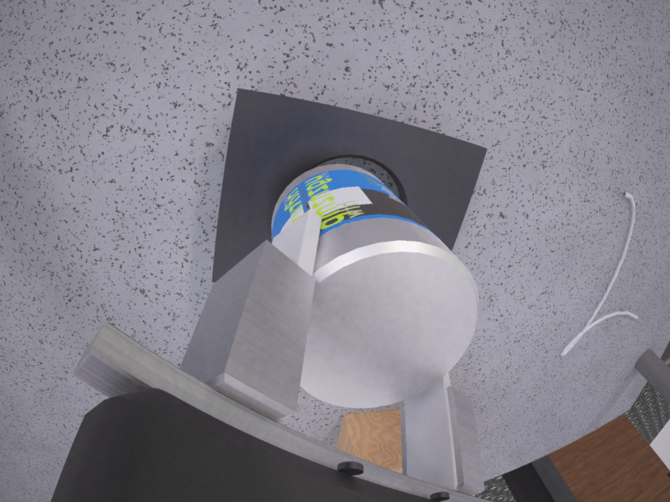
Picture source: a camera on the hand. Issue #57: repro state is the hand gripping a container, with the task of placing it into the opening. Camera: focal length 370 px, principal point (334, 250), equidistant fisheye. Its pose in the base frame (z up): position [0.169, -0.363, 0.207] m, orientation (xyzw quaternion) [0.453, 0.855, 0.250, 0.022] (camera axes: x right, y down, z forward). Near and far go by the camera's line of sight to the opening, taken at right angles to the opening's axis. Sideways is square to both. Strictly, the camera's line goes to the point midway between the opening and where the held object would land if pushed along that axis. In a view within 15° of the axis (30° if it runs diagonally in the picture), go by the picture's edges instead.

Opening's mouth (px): (346, 218)
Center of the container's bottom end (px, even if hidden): (334, 224)
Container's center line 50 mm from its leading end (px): (356, 274)
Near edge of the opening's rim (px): (319, 166)
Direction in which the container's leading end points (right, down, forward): [-0.17, -0.44, 0.88]
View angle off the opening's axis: 25.4 degrees
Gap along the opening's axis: 12 mm
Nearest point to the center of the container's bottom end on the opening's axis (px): (352, 227)
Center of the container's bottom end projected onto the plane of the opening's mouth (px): (330, 215)
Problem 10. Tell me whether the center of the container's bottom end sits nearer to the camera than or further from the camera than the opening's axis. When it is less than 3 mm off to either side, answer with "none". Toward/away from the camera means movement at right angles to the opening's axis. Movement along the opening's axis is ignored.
Nearer
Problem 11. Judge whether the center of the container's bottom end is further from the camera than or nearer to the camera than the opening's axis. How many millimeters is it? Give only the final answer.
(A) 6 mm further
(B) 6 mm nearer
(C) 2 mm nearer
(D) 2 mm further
B
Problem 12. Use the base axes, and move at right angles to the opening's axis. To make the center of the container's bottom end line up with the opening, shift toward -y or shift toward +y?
+y
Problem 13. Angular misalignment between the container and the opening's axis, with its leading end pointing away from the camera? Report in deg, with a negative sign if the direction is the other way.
+1.3
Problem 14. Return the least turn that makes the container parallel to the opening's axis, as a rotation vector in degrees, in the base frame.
[-2, 0, 0]
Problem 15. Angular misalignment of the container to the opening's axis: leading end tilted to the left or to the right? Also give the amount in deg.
Right, 0.8 degrees
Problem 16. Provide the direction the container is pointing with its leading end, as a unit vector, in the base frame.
[0.00, 0.03, -1.00]
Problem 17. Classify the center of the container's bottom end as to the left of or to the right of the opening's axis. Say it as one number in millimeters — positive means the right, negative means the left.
-7
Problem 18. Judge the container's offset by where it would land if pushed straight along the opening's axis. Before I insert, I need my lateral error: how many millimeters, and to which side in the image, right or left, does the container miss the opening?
7 mm, left
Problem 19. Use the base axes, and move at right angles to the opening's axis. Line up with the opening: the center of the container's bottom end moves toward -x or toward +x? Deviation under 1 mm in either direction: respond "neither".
-x
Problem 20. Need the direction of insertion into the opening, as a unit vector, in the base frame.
[0.00, 0.00, -1.00]
